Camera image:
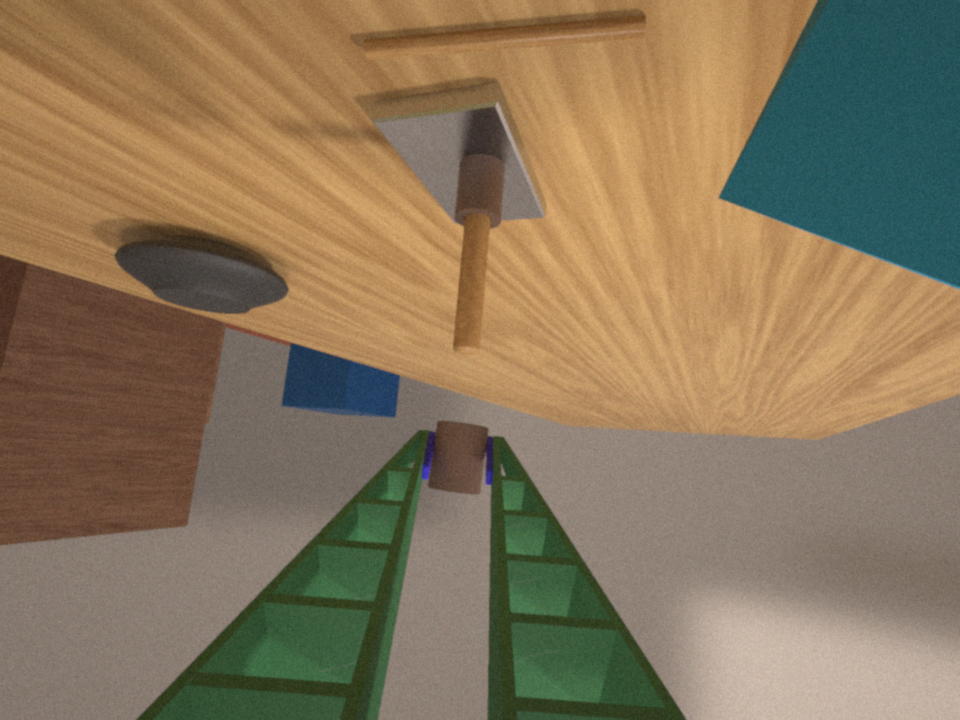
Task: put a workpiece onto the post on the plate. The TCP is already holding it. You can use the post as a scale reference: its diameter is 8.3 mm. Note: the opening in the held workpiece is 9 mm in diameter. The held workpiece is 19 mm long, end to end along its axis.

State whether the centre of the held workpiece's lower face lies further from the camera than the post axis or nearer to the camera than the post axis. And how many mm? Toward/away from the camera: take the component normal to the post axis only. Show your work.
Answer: Leading end at [463, 424], post at [465, 353]
Gap along the axis ≈ 21.9 mm
Pushed straight on, it lands at [469, 350]
Its miss has a component of 2.5 px nearer to the camera
Scale that way ≈ 0.62 px/mm
Offset = 2.5 / 0.62 = 4.0 mm
So: 4.0 mm nearer
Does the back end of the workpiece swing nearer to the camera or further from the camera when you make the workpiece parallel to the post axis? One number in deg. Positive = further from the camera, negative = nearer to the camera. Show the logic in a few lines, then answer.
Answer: If it were straight, the workpiece would be seen about 87° from end-on
It's seen about 87° from end-on
Its back end leans 87 - 87 = 0°
So: 0
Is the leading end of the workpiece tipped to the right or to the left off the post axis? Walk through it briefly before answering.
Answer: Leading end at [463, 424]
10 mm back along its center line: [458, 458]
If it were straight, that would be at [460, 459]
The difference has a component of 1.8 px to the left
At about 3.47 px/mm, that's 1.8 / 3.47 = 0.5 mm
Its back end leans asin(0.5 / 10) = 3° that way, so its leading end points to the right
So: right
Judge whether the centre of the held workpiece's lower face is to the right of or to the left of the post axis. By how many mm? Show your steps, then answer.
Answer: Leading end at [463, 424], post at [465, 353]
Gap along the axis ≈ 21.9 mm
Pushed straight on, it lands at [469, 350]
Its miss has a component of 3.4 px to the right
Scale that way ≈ 3.3 px/mm
Offset = 3.4 / 3.3 = 1.0 mm
So: 1.0 mm right
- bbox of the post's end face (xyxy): [455, 350, 475, 355]
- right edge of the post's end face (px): [475, 353]
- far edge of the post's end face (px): [465, 354]
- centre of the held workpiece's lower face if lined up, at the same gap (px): [459, 424]
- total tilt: 3°
